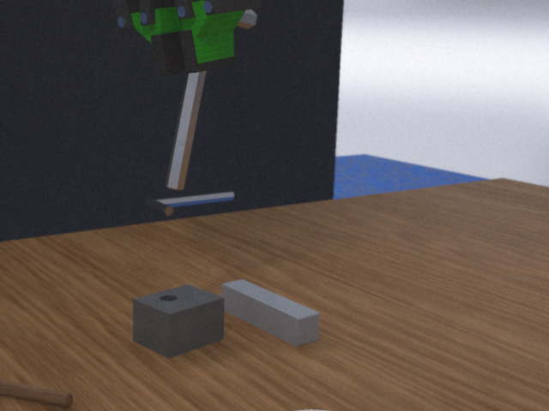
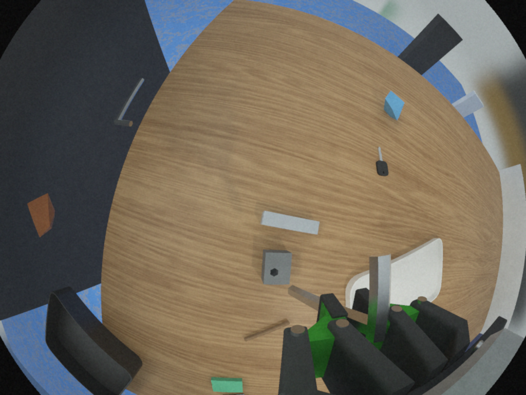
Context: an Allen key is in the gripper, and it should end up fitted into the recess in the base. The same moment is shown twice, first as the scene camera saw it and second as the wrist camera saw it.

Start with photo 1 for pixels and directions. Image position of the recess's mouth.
[168, 298]
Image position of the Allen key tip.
[174, 187]
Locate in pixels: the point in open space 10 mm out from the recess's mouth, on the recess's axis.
[168, 278]
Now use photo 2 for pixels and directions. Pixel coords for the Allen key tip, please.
[292, 290]
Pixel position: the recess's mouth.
[274, 272]
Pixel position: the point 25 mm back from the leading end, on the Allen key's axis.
[308, 298]
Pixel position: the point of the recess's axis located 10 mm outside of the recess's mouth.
[276, 274]
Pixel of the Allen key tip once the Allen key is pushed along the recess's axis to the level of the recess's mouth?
[277, 272]
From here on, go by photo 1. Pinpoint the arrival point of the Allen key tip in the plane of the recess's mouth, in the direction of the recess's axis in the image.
[173, 300]
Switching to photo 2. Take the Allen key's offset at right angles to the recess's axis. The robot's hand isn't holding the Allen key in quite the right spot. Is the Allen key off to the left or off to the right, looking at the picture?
It's off to the right.
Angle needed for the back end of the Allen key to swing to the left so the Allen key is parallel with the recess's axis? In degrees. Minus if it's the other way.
7.5
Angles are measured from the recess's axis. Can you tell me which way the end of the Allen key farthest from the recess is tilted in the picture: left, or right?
Right
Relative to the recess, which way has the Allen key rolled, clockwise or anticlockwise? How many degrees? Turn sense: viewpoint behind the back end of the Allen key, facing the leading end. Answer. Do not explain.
anticlockwise, 4.2°
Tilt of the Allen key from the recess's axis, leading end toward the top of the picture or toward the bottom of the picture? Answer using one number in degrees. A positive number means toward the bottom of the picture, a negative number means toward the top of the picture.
6.6
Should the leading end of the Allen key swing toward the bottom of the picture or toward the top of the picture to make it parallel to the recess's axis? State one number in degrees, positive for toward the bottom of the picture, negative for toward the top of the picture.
-6.6
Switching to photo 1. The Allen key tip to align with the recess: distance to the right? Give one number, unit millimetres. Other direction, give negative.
-2.3
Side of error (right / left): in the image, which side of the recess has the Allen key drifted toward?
Right
